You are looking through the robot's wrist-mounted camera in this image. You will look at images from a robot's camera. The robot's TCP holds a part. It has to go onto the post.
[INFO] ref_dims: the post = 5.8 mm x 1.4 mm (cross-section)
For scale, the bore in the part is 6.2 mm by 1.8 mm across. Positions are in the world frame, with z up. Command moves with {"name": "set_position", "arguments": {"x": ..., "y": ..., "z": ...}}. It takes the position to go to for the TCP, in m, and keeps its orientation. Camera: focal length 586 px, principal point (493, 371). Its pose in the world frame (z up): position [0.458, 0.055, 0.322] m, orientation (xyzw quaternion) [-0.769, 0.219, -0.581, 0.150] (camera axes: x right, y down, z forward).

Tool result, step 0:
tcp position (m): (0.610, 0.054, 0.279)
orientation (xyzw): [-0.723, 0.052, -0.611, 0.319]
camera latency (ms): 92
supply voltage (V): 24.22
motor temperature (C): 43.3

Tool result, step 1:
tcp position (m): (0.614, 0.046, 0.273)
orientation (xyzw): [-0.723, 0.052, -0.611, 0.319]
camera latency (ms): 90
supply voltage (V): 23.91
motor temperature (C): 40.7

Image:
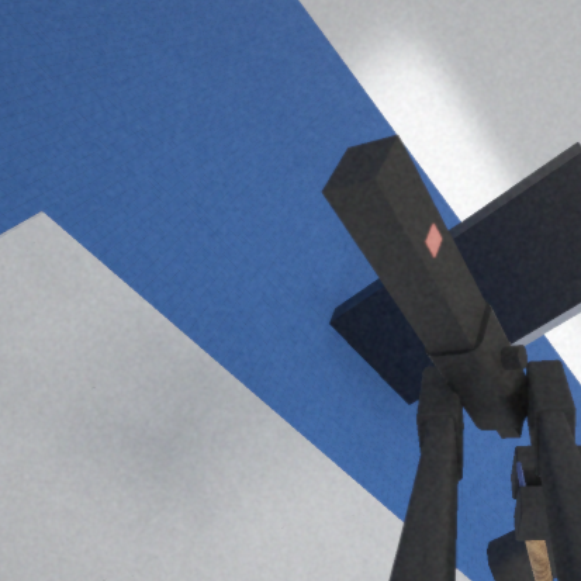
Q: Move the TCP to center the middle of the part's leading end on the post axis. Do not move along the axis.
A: {"name": "set_position", "arguments": {"x": 0.614, "y": 0.047, "z": 0.272}}
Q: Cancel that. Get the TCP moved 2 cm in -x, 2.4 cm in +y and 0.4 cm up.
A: {"name": "set_position", "arguments": {"x": 0.594, "y": 0.070, "z": 0.277}}
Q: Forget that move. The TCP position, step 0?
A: (0.610, 0.054, 0.279)
